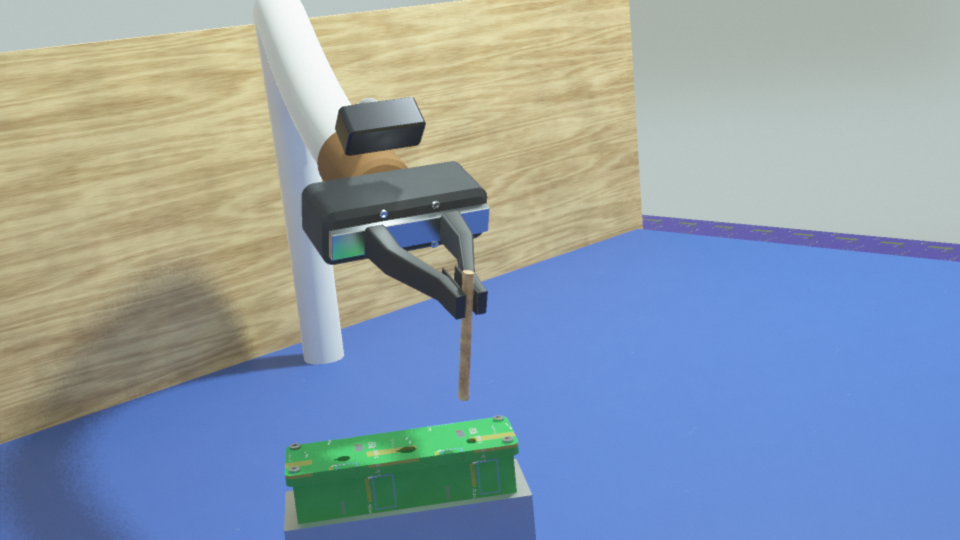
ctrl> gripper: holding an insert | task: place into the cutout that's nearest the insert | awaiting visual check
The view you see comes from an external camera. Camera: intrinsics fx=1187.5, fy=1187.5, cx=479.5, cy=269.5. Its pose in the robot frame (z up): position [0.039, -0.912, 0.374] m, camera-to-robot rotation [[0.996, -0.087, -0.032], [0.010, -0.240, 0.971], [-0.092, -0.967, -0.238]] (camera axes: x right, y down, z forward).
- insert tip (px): (463, 398)
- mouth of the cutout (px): (471, 440)
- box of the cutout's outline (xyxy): [466, 438, 476, 443]
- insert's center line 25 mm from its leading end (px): (465, 356)
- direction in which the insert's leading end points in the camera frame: [-0.04, 0.97, 0.25]
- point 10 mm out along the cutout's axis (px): (469, 424)
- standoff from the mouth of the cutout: 25.8 mm
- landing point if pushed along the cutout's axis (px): (467, 441)
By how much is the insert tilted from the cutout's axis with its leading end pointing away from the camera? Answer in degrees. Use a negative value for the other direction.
+1
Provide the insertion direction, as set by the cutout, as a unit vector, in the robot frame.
[0.00, 0.00, -1.00]
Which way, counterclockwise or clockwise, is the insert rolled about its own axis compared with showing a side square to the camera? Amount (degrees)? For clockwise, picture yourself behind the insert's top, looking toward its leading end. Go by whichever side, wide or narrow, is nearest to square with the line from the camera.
Can't tell exactly from this view: somewhere between 20° counterclockwise and 55° counterclockwise. I'd look again from closer, or from another side.
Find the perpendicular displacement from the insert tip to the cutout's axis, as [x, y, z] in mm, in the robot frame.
[2.0, 0.3, 0.0]
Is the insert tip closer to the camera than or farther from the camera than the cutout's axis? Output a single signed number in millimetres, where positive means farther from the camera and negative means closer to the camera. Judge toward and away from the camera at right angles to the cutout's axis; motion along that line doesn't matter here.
-0.2
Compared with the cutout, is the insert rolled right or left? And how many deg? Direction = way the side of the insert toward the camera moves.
Unclear from this view: probably between 11° right and 46° right. A closer look or another angle would help.
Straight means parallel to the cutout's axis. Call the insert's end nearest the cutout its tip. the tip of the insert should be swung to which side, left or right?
right
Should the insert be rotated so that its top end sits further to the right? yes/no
no
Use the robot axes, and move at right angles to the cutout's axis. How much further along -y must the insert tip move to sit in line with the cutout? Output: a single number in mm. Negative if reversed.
-0.3
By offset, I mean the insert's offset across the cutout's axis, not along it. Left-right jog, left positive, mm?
-2.0 mm
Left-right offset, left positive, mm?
2.0 mm
